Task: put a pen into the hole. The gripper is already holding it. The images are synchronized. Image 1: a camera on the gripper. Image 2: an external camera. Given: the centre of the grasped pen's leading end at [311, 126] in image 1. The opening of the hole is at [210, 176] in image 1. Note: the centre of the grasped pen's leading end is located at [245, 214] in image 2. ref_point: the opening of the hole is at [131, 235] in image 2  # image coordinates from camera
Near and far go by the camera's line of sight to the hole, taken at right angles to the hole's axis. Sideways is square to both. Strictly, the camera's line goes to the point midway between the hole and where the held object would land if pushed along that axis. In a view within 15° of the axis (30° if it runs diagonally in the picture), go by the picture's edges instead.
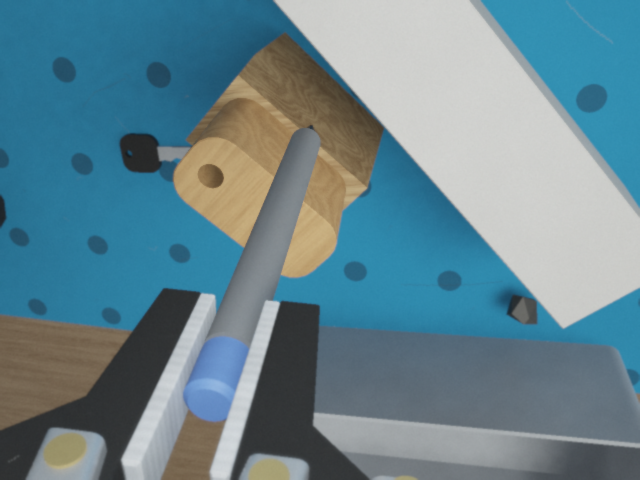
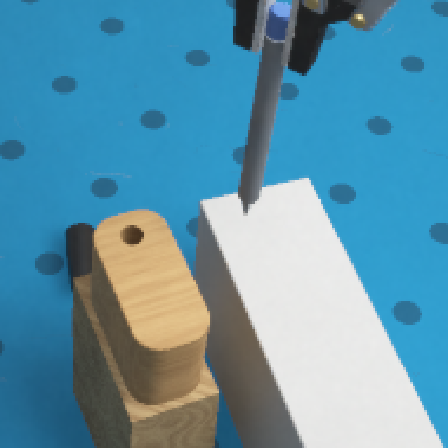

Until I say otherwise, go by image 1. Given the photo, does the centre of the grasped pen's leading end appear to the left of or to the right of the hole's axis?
right
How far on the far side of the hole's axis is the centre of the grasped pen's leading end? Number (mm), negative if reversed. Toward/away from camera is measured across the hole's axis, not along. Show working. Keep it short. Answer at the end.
Image 1: leading end at [311, 126], hole at [210, 176]
Image 2: leading end at [245, 214], hole at [131, 235]
Let g be the gap along the axis, d the offset away from image 1's camera, and s the offset to the right in image 1
s ≈ 20.2 mm
In image 1 it looks -27.9 mm out along the axis: 0.51 g + 0.86 d - 0.08 s = -27.9
In image 2 it looks 10.7 mm out along the axis: 0.57 g - 0.5 d - 0.65 s = 10.7
Solving: g = 9.9 mm, d = -36.4 mm
=> -36.4
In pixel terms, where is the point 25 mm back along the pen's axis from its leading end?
[298, 161]
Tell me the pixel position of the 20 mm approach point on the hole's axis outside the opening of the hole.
[192, 204]
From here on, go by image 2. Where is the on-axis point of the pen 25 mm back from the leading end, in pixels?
[252, 172]
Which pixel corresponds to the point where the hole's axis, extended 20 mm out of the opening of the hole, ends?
[134, 202]
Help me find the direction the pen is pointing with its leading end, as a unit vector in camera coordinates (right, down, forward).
[-0.09, 0.68, 0.73]
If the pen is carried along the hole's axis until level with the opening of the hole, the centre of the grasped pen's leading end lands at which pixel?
[242, 229]
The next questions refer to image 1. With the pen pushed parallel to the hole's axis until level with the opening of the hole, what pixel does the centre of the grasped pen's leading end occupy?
[315, 114]
